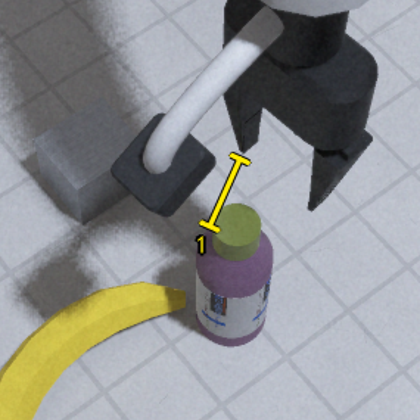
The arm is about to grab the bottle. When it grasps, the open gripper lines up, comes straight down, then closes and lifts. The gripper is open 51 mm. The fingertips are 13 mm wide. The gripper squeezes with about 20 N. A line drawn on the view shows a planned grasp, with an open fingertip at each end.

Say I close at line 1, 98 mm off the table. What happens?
A finger hits the bottle on the way in.
